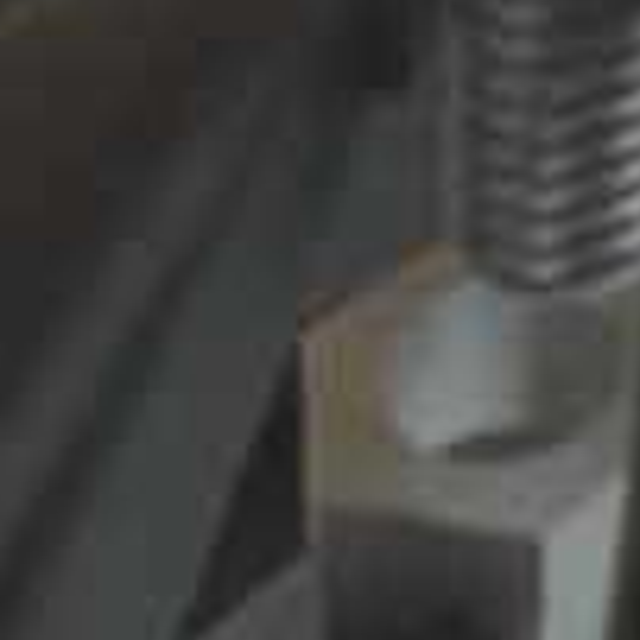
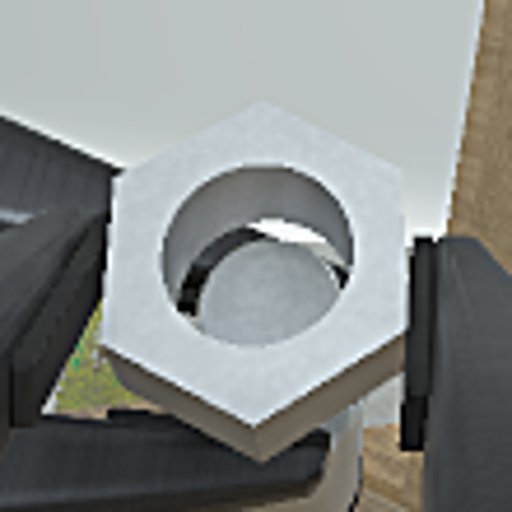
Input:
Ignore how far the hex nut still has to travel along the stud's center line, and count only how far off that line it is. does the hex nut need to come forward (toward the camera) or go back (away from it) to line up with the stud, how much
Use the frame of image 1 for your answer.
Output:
forward, 1.1 mm

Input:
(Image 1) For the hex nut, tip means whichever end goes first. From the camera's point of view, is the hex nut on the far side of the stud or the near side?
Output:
The far side

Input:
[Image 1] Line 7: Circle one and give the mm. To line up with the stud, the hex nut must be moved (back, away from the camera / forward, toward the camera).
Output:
Forward, toward the camera, 1.1 mm

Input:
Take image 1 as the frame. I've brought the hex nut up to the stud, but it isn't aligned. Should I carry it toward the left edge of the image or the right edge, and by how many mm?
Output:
The right edge, 2.7 mm

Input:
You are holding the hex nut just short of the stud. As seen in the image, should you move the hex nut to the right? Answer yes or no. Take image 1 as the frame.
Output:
Yes
